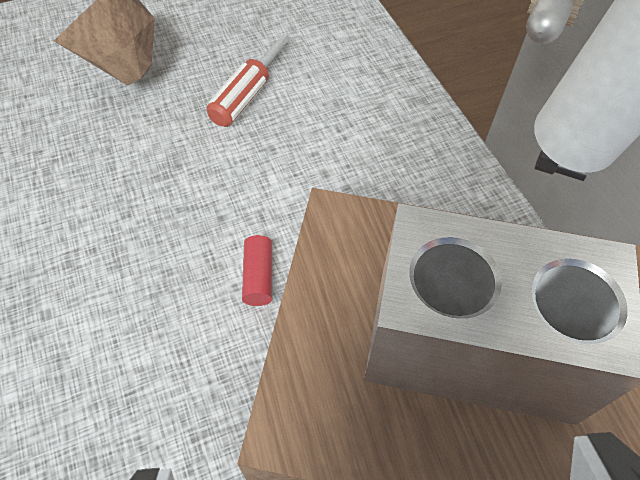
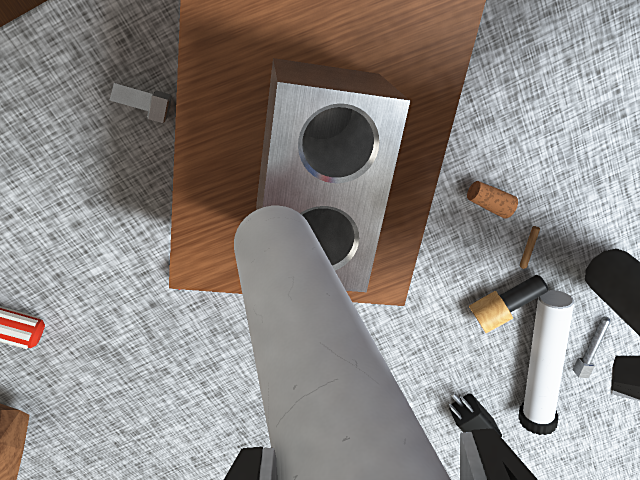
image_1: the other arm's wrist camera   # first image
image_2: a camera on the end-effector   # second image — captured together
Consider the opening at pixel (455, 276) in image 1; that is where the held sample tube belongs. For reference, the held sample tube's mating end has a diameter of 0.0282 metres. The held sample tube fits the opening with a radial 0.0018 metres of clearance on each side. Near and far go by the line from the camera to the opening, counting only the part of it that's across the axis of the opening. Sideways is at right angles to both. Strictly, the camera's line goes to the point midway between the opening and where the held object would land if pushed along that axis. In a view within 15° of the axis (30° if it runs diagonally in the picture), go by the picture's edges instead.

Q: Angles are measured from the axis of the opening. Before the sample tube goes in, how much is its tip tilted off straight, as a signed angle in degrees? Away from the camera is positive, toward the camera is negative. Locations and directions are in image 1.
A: +4.0°
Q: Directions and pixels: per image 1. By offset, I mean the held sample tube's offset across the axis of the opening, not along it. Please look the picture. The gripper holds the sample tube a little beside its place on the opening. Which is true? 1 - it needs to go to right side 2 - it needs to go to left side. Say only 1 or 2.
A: 2
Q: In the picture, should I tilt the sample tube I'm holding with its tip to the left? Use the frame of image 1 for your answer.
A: No
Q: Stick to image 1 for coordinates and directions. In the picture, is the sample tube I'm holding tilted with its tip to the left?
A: Yes
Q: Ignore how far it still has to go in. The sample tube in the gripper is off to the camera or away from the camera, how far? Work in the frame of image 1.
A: Away from the camera, 34.4 mm.
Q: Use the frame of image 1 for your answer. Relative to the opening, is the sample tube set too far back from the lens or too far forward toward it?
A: Too far back from the lens, 34.4 mm.
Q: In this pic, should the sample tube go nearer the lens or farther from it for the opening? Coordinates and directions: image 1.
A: Nearer
